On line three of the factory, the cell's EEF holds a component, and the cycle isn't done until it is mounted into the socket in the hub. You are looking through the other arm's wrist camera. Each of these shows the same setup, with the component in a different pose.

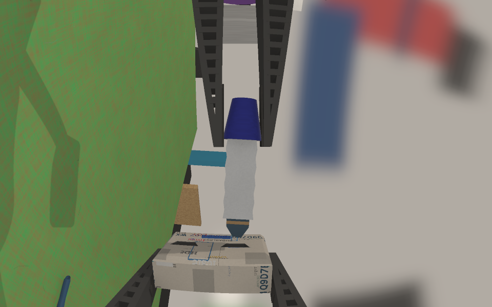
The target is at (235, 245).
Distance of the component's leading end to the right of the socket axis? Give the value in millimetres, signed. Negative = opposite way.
1
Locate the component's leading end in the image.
(237, 236)

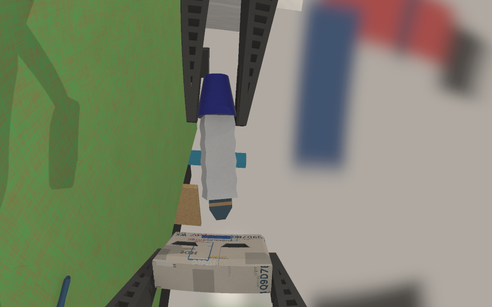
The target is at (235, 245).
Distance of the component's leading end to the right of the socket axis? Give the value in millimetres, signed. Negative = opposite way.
-7
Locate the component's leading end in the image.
(220, 219)

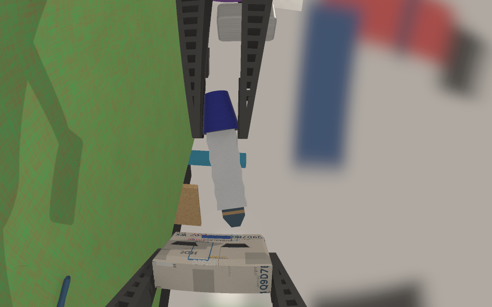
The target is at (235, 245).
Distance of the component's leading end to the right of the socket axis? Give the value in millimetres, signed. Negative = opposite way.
0
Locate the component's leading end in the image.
(235, 226)

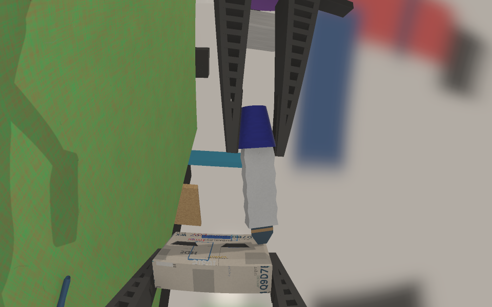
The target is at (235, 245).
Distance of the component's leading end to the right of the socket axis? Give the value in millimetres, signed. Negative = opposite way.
14
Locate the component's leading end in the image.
(262, 243)

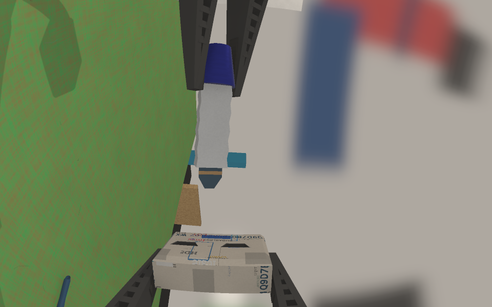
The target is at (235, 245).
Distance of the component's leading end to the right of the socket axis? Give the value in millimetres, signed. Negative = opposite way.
-13
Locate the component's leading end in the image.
(209, 188)

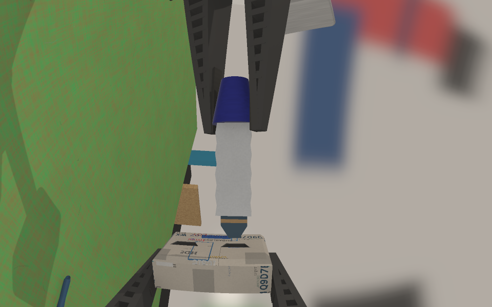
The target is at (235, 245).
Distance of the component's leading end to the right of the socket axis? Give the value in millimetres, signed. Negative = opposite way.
-1
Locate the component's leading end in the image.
(234, 237)

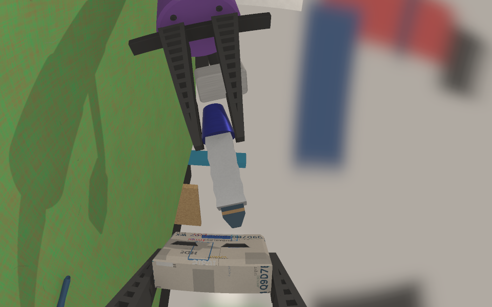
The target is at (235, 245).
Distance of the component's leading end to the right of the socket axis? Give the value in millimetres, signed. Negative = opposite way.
1
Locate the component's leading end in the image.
(236, 227)
